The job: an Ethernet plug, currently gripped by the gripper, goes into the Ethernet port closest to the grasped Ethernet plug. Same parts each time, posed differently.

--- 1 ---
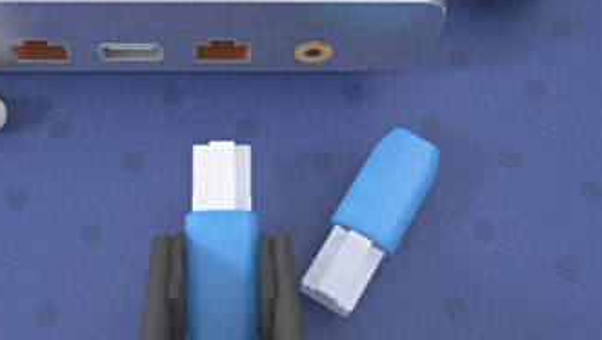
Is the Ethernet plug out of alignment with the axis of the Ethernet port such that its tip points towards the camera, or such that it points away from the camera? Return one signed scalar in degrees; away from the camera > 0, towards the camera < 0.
0
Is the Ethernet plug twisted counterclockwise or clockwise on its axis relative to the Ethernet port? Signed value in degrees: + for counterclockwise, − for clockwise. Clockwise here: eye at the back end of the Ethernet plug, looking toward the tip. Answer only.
0
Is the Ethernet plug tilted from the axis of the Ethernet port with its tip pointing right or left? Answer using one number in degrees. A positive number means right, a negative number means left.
0
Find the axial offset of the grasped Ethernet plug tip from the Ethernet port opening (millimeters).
23.9

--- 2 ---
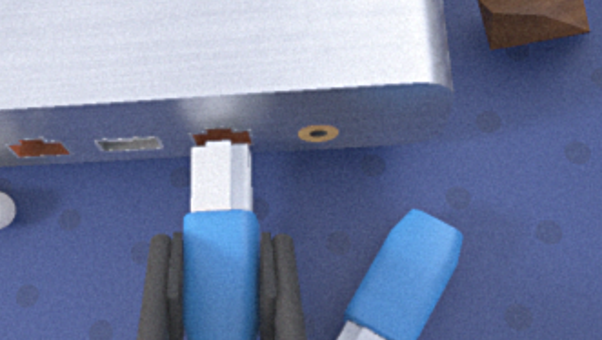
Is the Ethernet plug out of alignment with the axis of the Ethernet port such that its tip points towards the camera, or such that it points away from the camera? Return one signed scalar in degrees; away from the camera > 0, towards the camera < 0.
0
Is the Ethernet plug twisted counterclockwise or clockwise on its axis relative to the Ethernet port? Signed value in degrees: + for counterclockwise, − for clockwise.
0
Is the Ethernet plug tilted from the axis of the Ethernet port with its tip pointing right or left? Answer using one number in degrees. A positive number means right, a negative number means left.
0
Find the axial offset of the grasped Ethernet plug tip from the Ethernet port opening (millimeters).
2.8

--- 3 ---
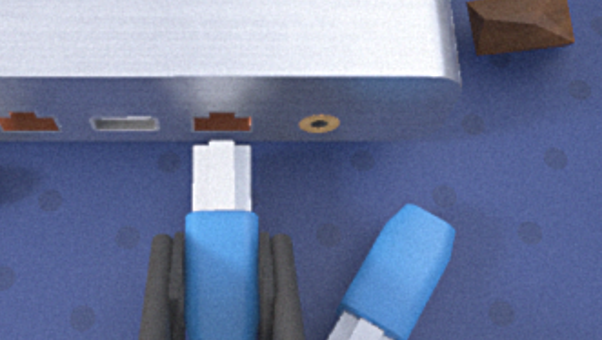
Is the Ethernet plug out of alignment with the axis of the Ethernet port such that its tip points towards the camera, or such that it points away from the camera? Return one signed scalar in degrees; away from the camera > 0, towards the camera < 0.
-1
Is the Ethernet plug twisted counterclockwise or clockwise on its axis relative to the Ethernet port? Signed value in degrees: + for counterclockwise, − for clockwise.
0
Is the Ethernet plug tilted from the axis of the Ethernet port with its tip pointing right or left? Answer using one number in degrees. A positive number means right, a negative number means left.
0
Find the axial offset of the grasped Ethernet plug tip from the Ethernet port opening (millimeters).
4.6

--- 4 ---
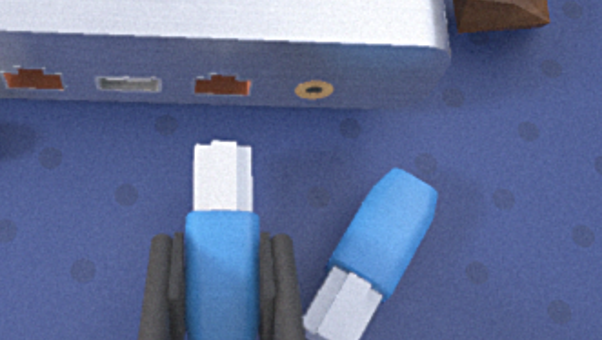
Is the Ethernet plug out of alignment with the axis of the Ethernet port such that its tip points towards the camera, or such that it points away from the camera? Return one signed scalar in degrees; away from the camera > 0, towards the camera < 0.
0
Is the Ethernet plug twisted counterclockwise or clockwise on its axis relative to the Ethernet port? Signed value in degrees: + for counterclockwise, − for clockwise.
0
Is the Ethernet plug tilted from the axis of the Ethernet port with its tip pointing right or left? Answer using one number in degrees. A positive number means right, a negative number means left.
0
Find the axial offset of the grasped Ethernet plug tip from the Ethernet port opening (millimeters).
15.2
